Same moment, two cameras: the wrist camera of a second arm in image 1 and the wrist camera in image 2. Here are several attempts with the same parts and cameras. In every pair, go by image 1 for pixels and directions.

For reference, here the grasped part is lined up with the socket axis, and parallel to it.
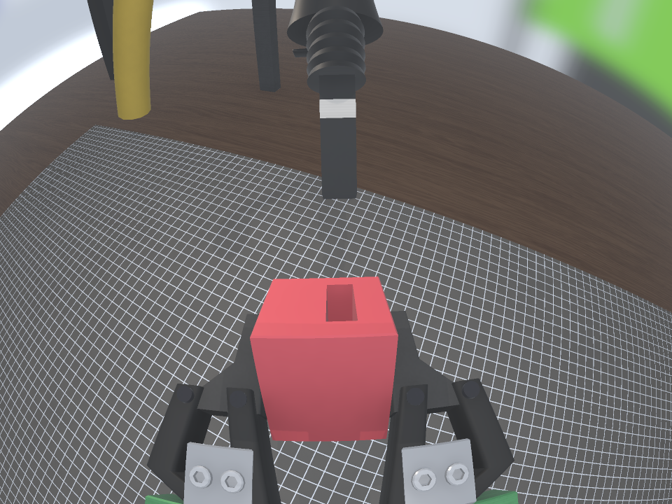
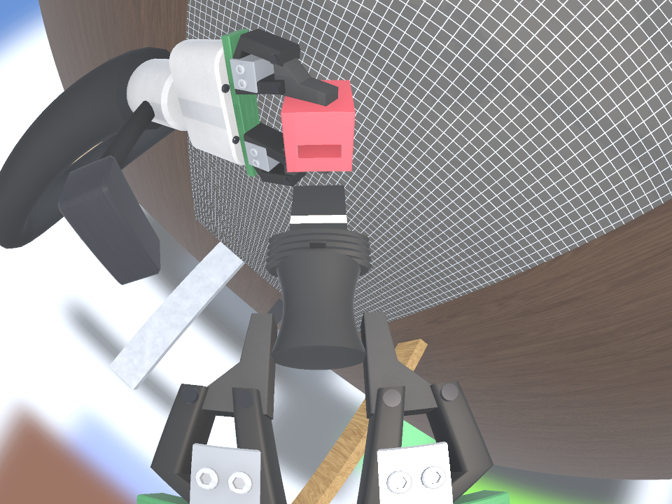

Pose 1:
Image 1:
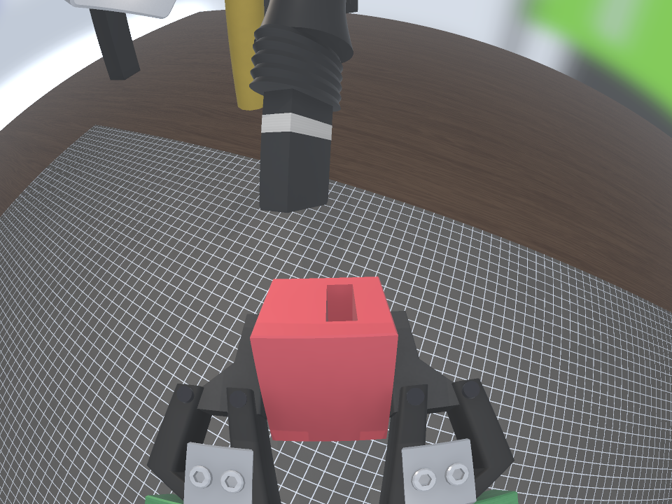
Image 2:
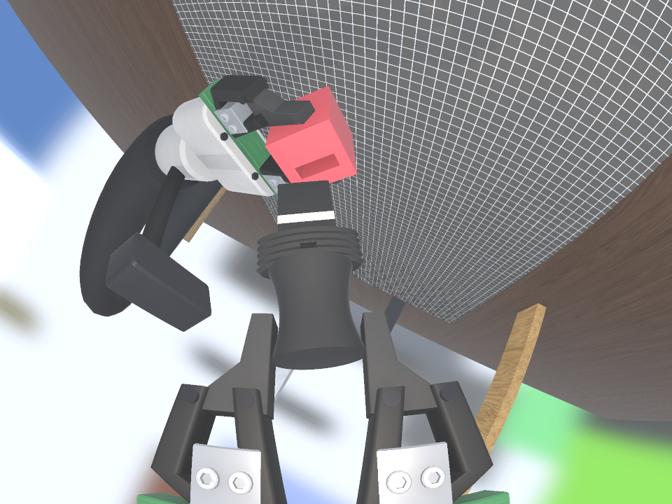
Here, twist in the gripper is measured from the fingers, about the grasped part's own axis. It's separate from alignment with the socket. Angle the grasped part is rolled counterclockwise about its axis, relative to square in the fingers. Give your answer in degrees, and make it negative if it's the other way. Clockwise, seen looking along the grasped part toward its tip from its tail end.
-0.1
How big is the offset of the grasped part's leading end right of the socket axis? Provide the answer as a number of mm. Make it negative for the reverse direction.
-10.1
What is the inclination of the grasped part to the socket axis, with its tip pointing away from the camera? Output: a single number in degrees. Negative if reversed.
-3.8
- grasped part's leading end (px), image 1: [296, 206]
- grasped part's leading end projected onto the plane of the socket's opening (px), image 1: [302, 303]
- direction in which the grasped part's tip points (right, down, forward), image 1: [-0.05, 0.96, 0.26]

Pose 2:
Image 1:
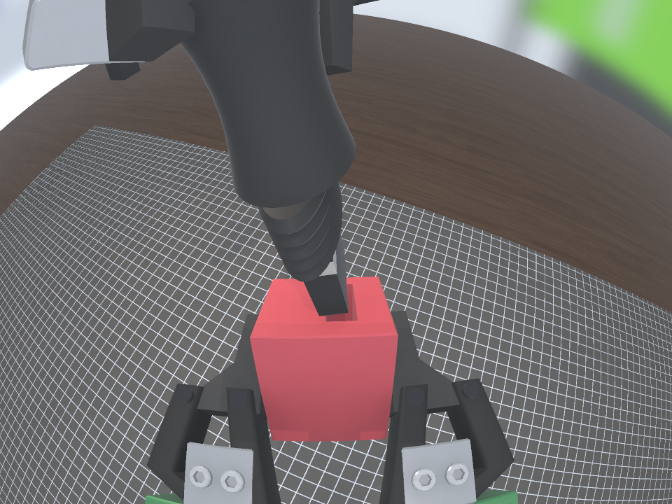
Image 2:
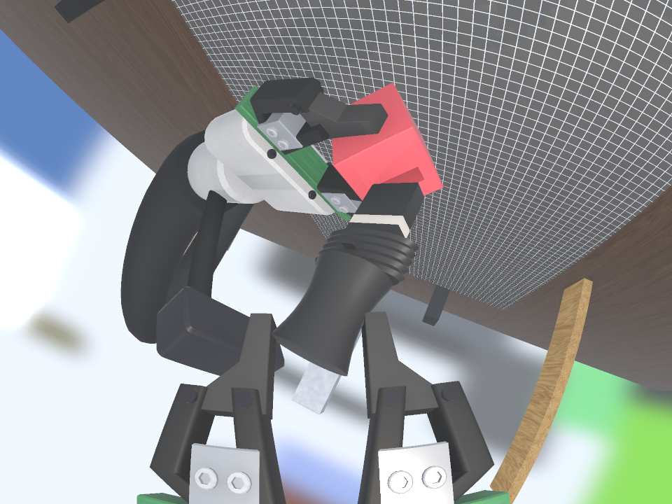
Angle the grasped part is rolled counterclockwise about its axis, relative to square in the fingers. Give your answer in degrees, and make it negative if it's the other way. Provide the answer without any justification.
33.3
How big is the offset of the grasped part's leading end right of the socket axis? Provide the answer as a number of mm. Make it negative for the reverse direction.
-1.8
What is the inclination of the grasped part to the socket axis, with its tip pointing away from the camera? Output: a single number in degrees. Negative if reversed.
29.7
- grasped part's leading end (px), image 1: [333, 282]
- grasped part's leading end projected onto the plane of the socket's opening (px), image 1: [333, 300]
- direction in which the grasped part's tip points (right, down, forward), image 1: [0.18, 0.64, 0.75]
